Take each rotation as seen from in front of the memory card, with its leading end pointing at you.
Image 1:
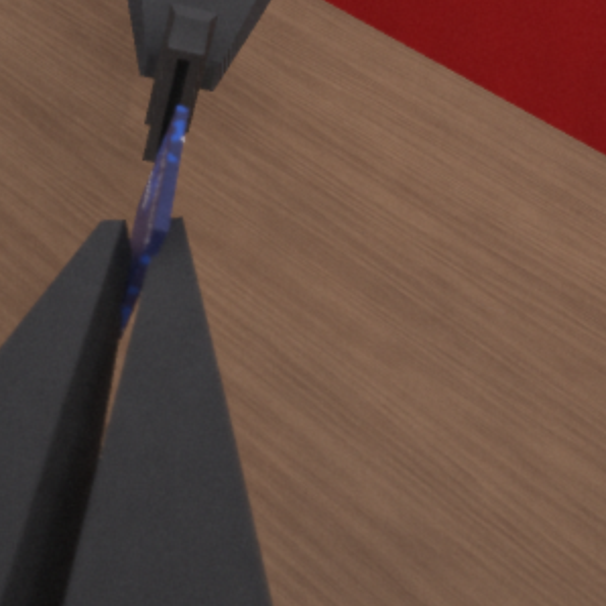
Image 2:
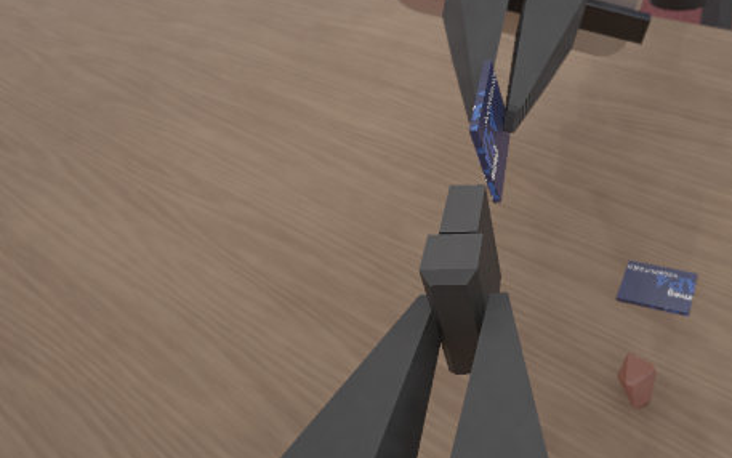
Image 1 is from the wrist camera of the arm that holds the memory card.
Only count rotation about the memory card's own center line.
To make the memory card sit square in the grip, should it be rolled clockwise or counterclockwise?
Clockwise
